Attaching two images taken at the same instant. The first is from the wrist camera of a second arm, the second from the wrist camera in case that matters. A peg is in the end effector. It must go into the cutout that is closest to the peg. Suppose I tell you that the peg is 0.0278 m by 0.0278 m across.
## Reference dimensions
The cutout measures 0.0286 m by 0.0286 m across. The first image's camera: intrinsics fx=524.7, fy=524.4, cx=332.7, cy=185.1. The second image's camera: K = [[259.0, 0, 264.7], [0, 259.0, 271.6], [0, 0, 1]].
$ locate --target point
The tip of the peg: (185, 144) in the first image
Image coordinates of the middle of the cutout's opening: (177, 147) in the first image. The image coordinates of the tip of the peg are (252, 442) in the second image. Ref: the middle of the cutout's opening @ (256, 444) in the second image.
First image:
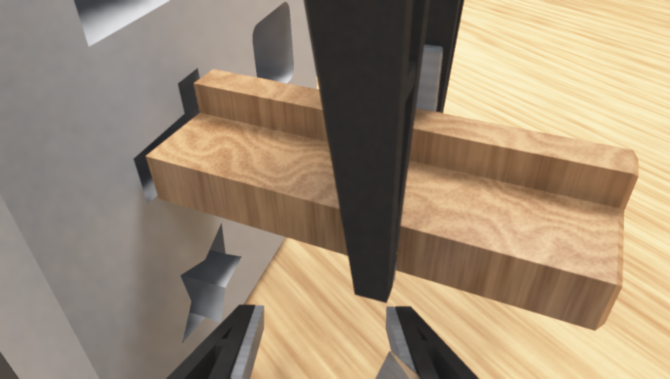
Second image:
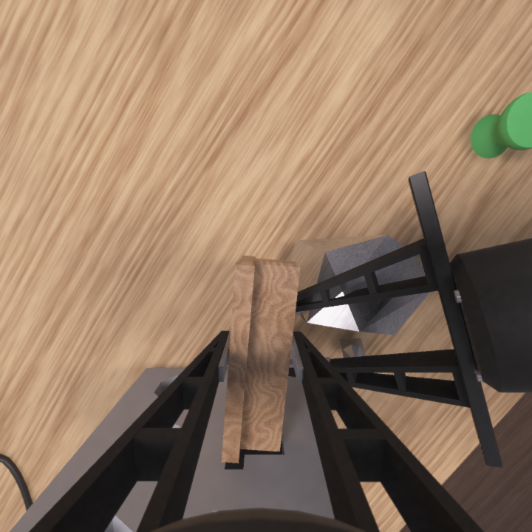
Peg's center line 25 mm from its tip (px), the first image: (276, 167)
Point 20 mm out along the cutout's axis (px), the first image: (251, 162)
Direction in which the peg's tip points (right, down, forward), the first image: [-0.91, -0.24, 0.34]
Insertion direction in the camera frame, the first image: [-0.94, -0.19, 0.28]
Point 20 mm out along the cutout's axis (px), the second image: (256, 409)
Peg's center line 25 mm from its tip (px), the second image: (256, 398)
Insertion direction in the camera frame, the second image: [-0.01, 0.99, 0.16]
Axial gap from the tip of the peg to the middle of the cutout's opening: 1 mm
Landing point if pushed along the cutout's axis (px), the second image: (252, 443)
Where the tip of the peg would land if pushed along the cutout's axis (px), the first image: (181, 144)

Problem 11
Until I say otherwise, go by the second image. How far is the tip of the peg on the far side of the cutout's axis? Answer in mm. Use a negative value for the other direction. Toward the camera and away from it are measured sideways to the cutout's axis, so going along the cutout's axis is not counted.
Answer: 0

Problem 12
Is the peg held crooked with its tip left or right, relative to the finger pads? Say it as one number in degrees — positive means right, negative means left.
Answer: -4

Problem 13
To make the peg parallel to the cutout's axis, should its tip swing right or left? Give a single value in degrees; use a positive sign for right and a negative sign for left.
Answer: +4
